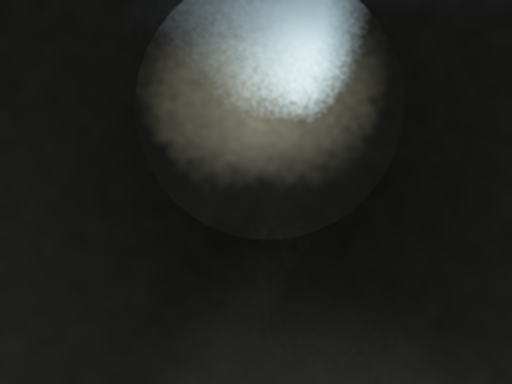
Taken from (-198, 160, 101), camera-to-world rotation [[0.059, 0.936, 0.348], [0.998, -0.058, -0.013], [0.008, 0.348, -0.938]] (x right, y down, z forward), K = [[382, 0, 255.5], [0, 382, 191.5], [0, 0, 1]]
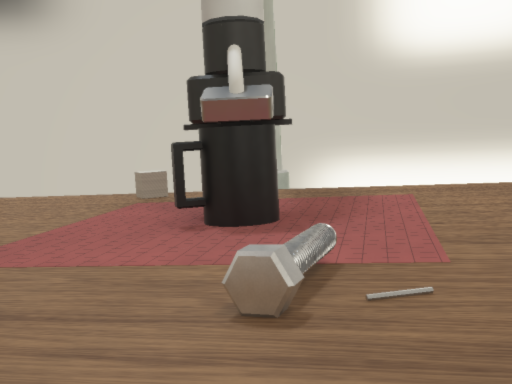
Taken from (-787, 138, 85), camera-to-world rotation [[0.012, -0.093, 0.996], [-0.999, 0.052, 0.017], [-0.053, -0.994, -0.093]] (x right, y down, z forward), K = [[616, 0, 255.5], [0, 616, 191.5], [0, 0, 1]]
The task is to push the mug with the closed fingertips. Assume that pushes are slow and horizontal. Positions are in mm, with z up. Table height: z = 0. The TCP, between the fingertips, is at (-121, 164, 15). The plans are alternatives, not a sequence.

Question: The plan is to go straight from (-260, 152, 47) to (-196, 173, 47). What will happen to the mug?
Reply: It slides, and turns clockwise by about 5° (seen from above).

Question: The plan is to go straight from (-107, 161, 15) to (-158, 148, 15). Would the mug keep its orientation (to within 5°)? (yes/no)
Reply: no
